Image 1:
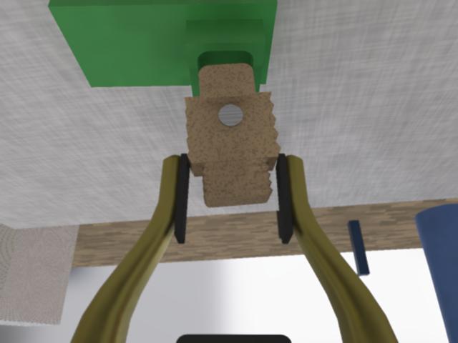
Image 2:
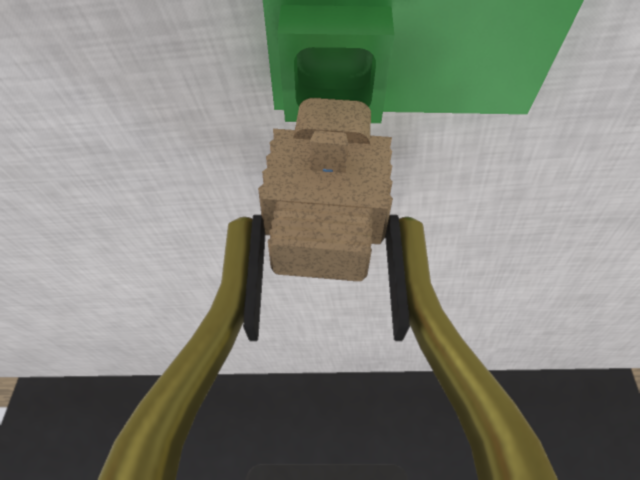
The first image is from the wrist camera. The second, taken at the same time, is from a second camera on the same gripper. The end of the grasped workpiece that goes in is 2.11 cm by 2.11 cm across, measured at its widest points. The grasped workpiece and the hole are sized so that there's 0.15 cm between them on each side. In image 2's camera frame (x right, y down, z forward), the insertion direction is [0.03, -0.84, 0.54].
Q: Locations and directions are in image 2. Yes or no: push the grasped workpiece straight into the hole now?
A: No. Tilt the grasped workpiece's tail end 4 deg to the right and 7 deg further from the camera, pivoting on its tip. Shift the grasped workpiece 7.4 mm nearer to the camera. Then slide it straight in.
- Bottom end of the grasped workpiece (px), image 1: (225, 80)
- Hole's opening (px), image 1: (225, 72)
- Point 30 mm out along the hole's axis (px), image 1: (227, 127)
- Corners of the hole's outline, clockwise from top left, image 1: (196, 51), (254, 50), (251, 90), (200, 91)
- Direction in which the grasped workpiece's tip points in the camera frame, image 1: [-0.09, -0.93, 0.36]
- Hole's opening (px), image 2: (334, 82)
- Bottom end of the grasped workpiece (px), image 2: (334, 128)
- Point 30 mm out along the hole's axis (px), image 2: (333, 156)
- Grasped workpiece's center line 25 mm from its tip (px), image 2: (327, 185)
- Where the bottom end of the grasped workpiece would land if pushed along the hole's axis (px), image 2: (334, 102)
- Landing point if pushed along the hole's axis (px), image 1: (224, 59)

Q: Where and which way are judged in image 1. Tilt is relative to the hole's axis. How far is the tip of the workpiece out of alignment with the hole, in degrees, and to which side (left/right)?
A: 4 degrees, left
